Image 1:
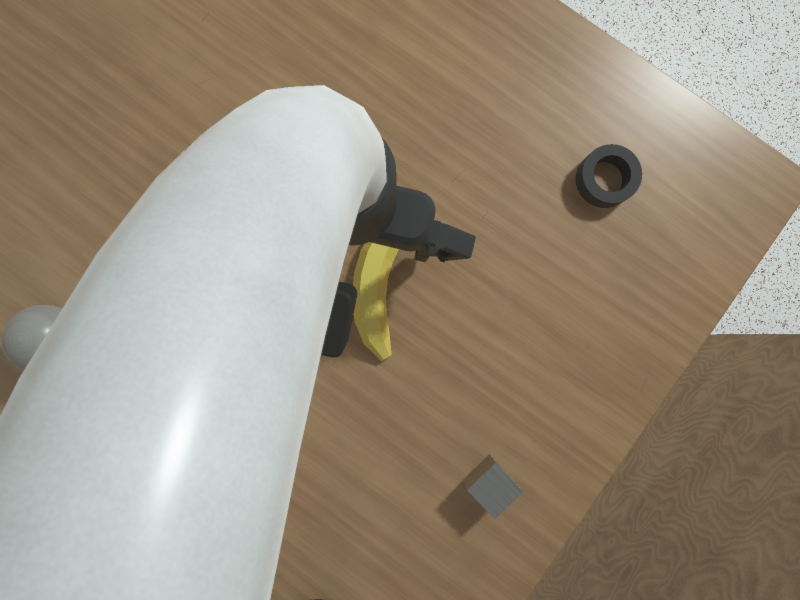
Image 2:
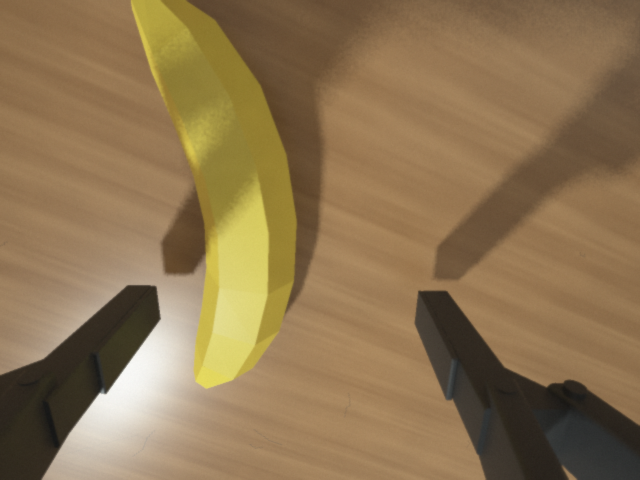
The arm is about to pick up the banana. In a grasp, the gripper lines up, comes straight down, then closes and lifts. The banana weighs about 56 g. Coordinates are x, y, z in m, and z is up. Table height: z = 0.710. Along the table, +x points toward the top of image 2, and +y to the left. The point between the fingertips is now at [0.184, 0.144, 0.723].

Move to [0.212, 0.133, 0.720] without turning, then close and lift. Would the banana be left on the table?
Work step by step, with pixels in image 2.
Open fingertips: [185, 222] and [455, 228]
Their height above the table: 0.010 m
Way in: clear.
The fingers overlap it by 0.015 m from their tips.
Width at the pads: 0.029 m
Once gripped, the pads press on it head-on.
Weight: about 56 g
Center of mass: [232, 221], 0.006 m horizontally from the middle of where it's gripped
The pads can hold that.
Answer: No.
